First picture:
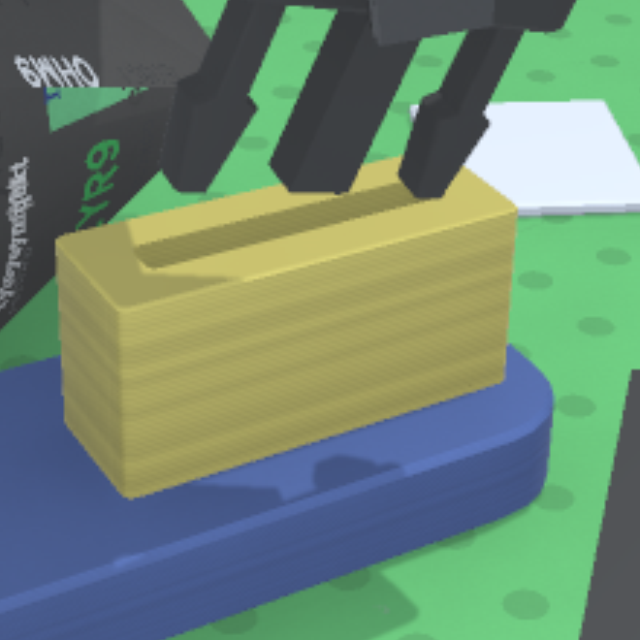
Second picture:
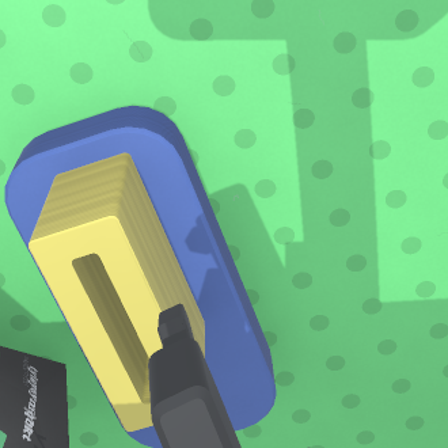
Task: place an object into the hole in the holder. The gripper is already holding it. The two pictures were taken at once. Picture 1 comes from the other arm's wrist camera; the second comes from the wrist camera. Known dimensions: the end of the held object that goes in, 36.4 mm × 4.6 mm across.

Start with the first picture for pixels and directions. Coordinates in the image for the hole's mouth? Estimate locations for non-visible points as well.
(294, 220)
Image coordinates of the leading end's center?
(306, 182)
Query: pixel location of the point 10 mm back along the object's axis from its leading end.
(344, 101)
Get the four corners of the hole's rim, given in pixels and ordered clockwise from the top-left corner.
(127, 247), (423, 176), (448, 195), (149, 270)
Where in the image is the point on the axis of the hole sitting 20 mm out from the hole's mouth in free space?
(296, 54)
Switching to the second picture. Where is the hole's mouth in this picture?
(121, 332)
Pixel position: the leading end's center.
(205, 393)
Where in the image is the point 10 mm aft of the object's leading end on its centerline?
(212, 425)
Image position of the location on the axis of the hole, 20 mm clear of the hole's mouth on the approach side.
(107, 423)
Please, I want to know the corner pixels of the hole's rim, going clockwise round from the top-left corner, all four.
(69, 260), (97, 251), (168, 398), (143, 405)
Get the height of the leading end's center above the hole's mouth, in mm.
13.1
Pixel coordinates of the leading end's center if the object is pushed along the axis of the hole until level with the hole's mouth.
(204, 337)
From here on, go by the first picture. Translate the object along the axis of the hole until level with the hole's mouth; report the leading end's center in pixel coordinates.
(304, 295)
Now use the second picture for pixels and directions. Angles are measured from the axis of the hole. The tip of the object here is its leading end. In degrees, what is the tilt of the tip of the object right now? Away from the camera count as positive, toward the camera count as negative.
+20°
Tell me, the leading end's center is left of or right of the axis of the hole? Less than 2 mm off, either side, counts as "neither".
Right
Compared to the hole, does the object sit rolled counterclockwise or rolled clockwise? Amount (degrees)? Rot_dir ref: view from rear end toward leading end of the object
1° counterclockwise
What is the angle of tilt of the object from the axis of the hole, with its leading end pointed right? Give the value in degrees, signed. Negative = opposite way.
-5
